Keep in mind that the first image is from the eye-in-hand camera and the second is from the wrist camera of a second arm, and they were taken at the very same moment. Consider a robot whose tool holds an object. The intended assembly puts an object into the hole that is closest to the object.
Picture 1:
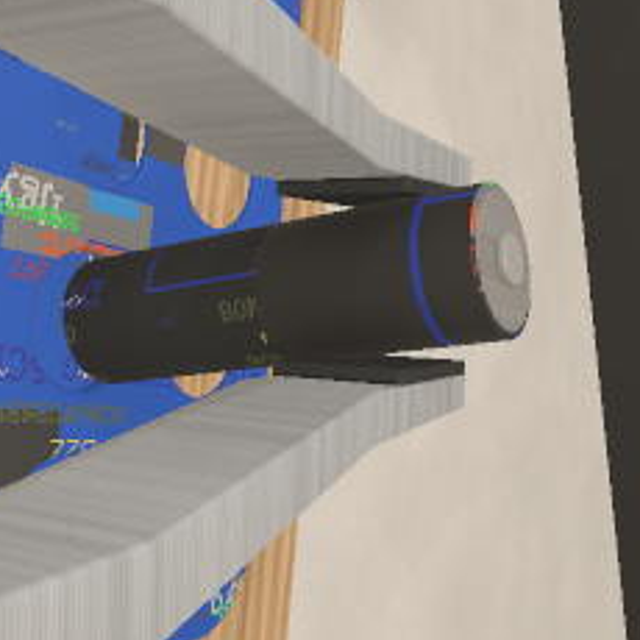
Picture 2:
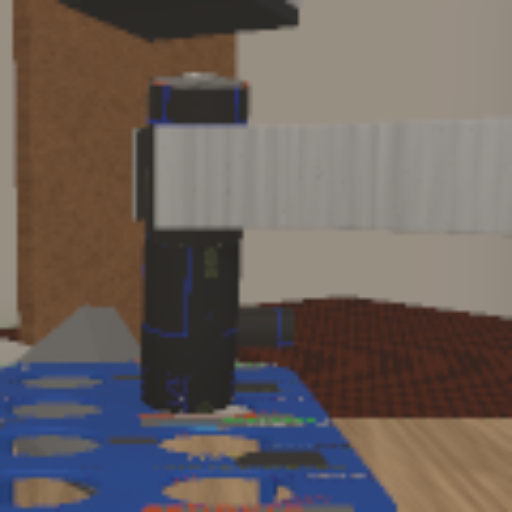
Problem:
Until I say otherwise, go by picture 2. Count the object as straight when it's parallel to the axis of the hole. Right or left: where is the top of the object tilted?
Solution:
right
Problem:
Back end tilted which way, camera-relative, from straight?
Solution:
Toward the camera.
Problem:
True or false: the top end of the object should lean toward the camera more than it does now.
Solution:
False
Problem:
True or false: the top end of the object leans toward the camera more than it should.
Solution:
True
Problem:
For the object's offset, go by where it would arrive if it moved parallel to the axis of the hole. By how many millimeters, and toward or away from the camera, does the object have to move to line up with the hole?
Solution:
0.7 mm away from the camera.
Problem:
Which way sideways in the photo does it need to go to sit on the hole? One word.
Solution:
right
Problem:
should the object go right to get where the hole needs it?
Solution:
yes
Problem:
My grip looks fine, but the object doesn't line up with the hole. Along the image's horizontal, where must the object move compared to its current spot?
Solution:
To the right of it.
